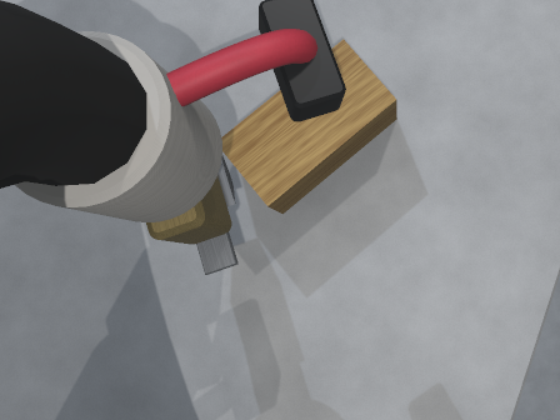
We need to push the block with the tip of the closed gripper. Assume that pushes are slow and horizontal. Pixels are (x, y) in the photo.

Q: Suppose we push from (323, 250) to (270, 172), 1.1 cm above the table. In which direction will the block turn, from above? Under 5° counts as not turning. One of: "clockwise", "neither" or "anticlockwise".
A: clockwise
